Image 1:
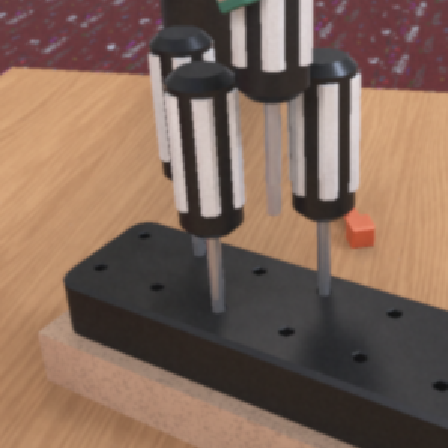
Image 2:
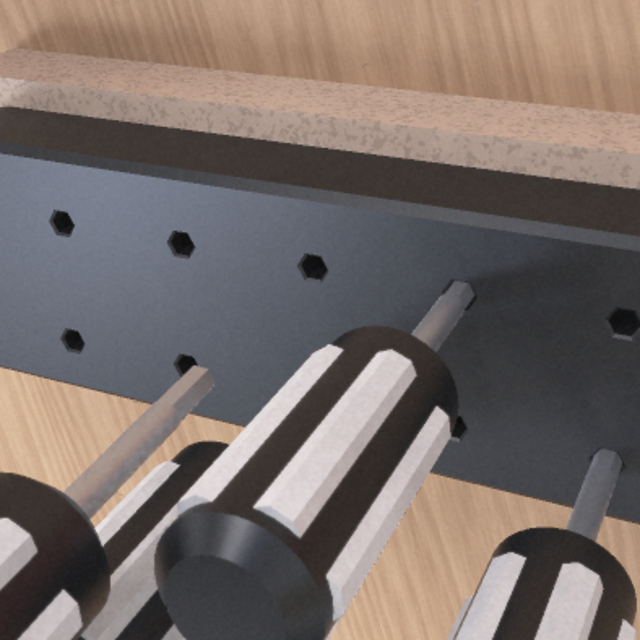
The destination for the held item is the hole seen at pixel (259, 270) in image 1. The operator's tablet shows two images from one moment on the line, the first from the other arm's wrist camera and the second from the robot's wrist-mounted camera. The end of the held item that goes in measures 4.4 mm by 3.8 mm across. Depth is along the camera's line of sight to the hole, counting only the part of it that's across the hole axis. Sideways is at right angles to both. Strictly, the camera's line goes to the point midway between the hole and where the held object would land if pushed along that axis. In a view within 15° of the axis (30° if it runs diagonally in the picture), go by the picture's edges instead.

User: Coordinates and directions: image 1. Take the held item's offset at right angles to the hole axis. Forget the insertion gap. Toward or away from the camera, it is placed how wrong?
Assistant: Too much toward the camera
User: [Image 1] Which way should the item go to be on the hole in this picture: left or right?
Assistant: left
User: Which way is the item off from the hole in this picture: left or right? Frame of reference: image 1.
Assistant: right
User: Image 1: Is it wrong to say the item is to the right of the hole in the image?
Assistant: No
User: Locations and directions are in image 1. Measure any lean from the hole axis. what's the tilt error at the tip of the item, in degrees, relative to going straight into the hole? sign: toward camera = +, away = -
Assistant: +2°
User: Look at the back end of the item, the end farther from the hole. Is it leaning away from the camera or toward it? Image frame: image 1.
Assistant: Away
